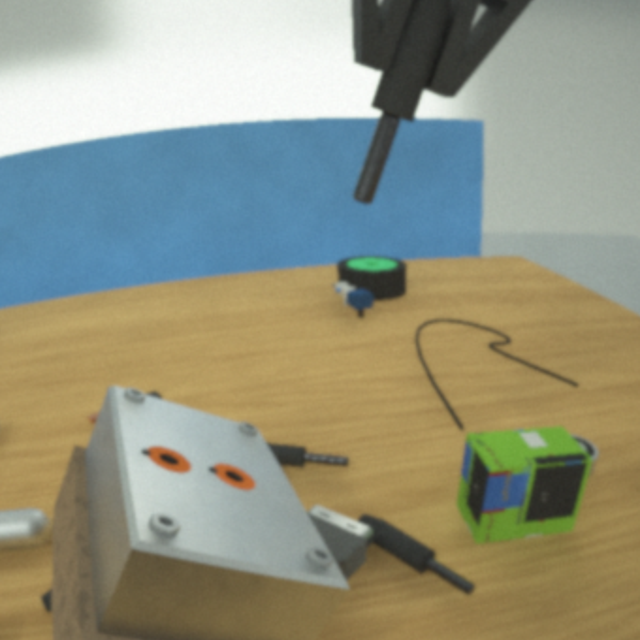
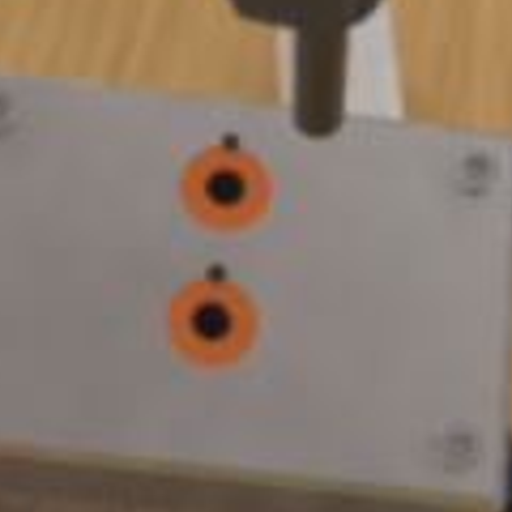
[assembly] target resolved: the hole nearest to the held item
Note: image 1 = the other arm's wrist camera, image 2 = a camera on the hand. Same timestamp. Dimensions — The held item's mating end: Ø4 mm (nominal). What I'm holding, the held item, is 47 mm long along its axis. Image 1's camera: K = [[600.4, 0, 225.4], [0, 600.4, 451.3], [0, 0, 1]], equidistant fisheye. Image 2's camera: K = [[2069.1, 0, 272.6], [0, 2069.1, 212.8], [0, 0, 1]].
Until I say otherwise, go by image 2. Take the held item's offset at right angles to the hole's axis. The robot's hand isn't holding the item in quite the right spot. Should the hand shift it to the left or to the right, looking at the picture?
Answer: It should shift it to the left.

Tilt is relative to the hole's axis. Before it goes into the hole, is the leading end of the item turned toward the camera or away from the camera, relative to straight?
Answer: toward

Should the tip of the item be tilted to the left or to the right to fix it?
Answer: The tip should be tilted to the left.
